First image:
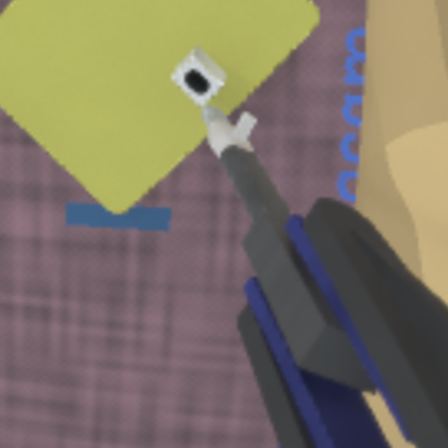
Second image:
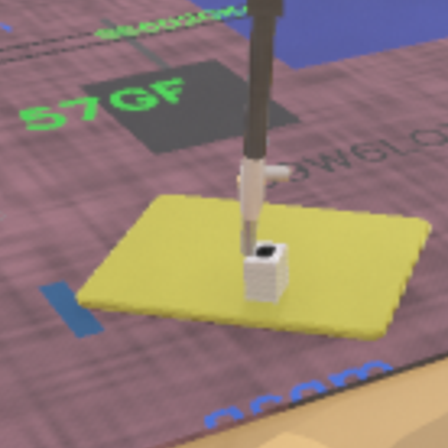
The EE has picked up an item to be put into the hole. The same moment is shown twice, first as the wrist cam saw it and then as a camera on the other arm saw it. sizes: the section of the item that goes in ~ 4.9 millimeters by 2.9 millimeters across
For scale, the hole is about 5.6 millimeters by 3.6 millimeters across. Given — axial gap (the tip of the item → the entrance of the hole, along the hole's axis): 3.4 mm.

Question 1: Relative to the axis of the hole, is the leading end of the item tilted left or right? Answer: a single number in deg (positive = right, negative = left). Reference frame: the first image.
-15
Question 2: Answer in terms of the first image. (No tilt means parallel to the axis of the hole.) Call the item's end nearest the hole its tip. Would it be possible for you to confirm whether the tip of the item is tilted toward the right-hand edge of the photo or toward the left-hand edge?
It is tilted toward the left-hand edge.
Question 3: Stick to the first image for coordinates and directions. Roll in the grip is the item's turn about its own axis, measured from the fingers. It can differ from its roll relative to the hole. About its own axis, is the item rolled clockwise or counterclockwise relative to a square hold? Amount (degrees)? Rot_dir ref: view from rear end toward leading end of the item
Unclear from this view: probably between 26 degrees clockwise and 5 degrees counterclockwise. I'd look again from closer, or from another side.
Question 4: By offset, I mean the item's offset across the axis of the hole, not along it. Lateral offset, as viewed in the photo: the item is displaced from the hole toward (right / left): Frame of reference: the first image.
Right
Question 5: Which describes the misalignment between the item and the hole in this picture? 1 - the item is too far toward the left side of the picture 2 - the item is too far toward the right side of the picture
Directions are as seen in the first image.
2
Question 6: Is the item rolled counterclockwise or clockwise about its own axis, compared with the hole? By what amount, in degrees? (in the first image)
Hard to tell from this view: probably between 11 degrees clockwise and 21 degrees counterclockwise. A closer look or another angle would help.
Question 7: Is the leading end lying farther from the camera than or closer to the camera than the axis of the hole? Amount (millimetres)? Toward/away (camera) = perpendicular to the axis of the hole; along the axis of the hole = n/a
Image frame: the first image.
4 mm farther
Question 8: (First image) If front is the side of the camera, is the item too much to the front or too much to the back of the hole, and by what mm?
Too much to the back, 4 mm.
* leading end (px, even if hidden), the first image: (212, 114)
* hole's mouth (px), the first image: (197, 82)
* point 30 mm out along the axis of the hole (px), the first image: (180, 133)
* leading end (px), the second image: (247, 248)
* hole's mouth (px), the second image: (265, 251)
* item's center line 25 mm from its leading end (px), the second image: (255, 142)
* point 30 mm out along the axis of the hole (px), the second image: (258, 103)
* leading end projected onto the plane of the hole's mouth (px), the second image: (248, 265)
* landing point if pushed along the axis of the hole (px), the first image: (213, 108)
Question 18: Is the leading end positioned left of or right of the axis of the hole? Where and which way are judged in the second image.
left
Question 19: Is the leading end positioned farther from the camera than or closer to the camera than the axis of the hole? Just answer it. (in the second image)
closer
